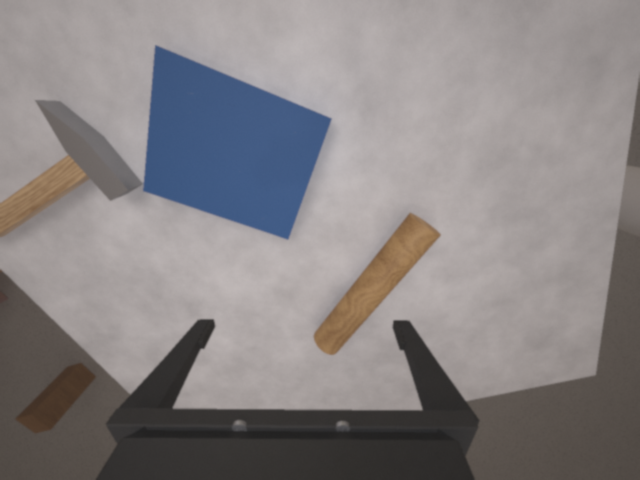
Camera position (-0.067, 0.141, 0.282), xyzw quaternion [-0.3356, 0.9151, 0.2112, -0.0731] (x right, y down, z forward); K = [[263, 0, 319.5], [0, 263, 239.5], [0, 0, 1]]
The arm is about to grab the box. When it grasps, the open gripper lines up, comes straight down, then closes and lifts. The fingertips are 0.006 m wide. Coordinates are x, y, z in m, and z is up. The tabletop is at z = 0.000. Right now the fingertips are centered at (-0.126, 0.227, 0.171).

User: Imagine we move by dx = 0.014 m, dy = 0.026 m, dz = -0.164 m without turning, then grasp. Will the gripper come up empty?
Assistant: Yes

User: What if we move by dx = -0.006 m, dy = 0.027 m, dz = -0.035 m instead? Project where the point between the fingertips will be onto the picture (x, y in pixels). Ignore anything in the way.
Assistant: (289, 313)

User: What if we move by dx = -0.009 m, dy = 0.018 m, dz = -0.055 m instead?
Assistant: (303, 291)

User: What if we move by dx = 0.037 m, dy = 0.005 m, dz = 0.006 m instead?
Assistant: (239, 299)

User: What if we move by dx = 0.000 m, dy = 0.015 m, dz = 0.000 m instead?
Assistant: (287, 338)
